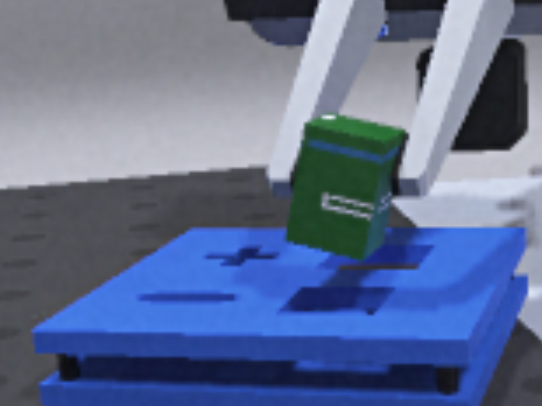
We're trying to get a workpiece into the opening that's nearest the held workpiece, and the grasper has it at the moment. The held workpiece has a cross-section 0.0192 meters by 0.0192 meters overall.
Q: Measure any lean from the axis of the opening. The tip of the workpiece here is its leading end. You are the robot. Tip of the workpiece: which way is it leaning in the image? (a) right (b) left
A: b

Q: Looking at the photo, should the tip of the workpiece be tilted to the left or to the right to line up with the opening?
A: To the right.

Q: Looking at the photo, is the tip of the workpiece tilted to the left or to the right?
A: To the left.
